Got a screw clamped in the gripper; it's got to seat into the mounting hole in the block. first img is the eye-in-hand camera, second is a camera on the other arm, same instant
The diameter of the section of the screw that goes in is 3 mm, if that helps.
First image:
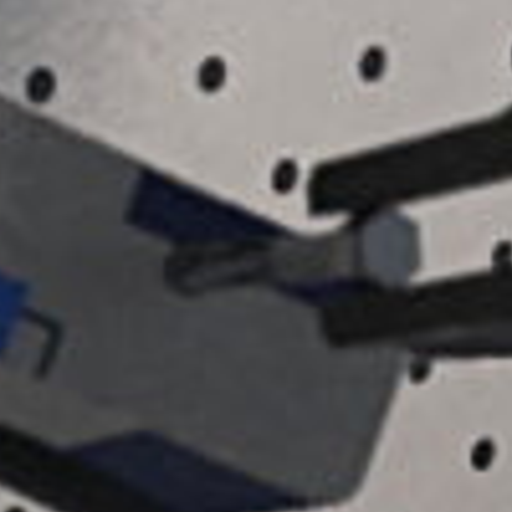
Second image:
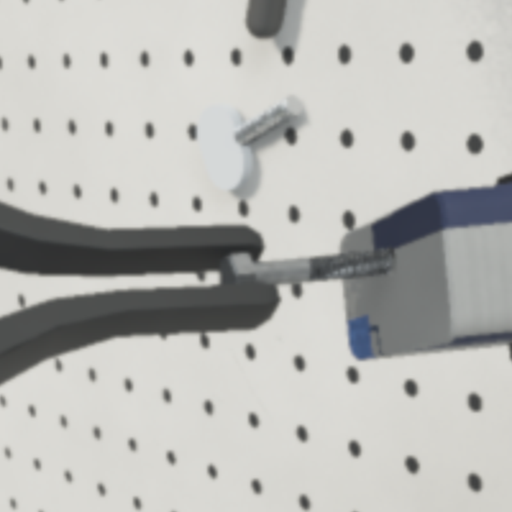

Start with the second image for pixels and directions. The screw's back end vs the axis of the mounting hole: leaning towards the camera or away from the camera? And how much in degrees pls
10 degrees towards

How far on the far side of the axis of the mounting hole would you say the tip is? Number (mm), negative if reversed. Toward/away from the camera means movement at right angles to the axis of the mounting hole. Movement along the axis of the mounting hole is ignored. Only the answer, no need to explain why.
0.0
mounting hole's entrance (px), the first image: (187, 271)
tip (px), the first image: (190, 270)
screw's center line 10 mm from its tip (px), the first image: (286, 259)
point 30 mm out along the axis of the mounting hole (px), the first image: (429, 187)
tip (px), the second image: (386, 262)
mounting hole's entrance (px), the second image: (390, 261)
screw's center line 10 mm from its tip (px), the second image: (307, 269)
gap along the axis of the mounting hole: 0.5 mm
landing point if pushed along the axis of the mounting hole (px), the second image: (390, 261)
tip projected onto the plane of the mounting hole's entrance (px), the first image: (187, 271)
